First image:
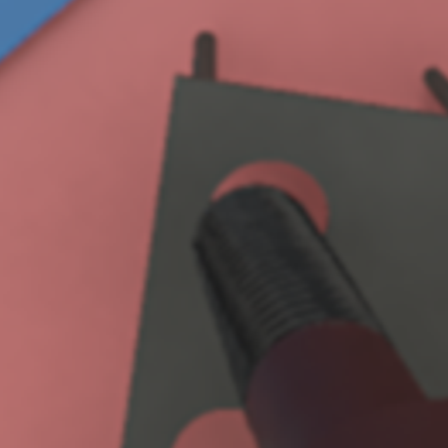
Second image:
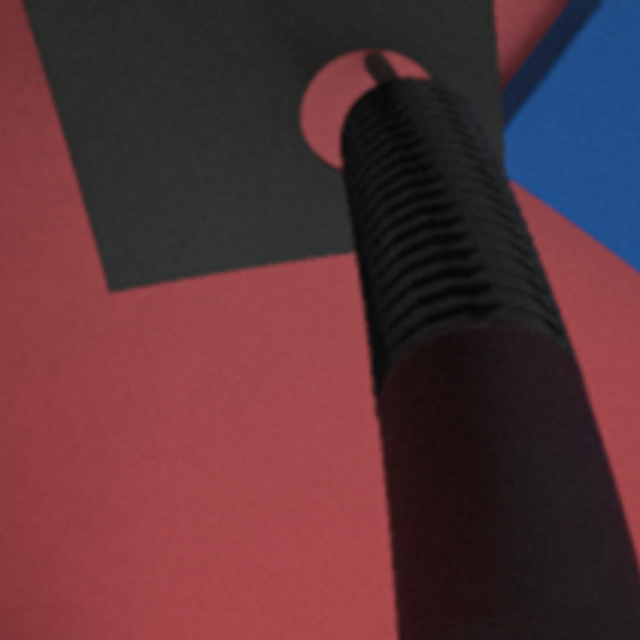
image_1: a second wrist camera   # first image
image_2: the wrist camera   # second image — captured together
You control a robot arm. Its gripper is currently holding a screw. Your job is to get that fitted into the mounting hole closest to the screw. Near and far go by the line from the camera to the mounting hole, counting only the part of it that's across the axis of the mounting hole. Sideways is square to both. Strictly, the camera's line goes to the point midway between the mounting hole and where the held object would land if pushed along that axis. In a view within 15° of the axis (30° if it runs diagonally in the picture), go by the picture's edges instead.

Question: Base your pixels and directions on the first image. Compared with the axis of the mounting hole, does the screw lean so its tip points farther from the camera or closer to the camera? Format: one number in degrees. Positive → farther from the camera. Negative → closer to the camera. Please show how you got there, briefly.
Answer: If it were straight, the screw would be seen about 19° from end-on
It's seen about 20° from end-on
Its back end leans 20 - 19 = 1° farther from the camera, so its tip points closer to the camera
So: -1

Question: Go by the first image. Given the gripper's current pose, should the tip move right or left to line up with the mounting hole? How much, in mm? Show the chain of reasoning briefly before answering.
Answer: Tip at [253, 239], mounting hole at [269, 219]
Gap along the axis ≈ 11.1 mm
Pushed straight in, it lands at [251, 218]
Its miss has a component of 17.6 px left
Scale that way ≈ 5.96 px/mm
Offset = 17.6 / 5.96 = 3.0 mm
So: 3.0 mm right

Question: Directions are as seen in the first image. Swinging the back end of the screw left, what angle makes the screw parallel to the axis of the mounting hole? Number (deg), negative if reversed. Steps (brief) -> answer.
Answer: Tip at [253, 239]
50 mm back along its center line: [314, 367]
If it were straight, that would be at [265, 370]
The difference has a component of 48.6 px right
At about 8.19 px/mm, that's 48.6 / 8.19 = 5.9 mm
Its back end leans asin(5.9 / 50) = 7° that way, so its tip points left
So: 7

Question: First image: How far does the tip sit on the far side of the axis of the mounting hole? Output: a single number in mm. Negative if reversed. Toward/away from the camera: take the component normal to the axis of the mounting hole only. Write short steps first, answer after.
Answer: The first image: tip at [253, 239], mounting hole at [269, 219]
The second image: tip at [411, 141], mounting hole at [372, 116]
Let g be the gap along the axis, d the offset away from the first image's camera, and s the offset to the right in the first image
s ≈ -2.9 mm
In the first image it looks 2.9 mm out along the axis: 0.31 g + 0.95 d + 0.02 s = 2.9
In the second image it looks 5.2 mm out along the axis: 0.4 g - 0.91 d - 0.11 s = 5.2
Solving: g = 11.1 mm, d = -0.5 mm
So: -0.5
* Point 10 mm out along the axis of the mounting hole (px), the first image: [271, 238]
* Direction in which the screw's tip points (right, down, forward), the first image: [-0.27, -0.25, 0.93]
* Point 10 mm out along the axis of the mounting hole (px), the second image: [388, 143]
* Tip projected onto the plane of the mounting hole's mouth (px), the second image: [393, 112]
